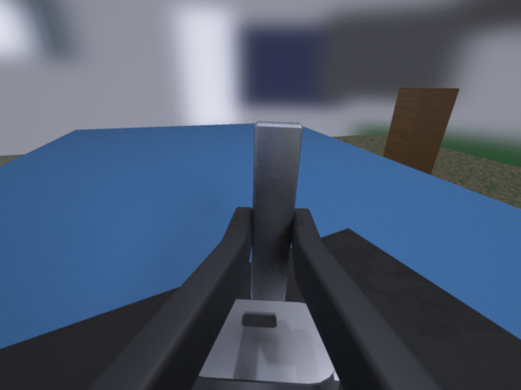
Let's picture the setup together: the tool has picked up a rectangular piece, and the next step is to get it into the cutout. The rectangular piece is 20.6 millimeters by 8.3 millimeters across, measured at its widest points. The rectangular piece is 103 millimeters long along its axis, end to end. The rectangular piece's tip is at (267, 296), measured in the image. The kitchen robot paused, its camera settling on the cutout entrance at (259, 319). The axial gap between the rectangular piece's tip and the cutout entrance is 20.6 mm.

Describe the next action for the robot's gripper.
Shift the rectangular piece 5 mm left. Then guide it straight in.
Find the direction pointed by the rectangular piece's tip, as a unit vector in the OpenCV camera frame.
[-0.03, 0.90, 0.43]
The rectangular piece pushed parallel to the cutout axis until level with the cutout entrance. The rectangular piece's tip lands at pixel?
(267, 319)
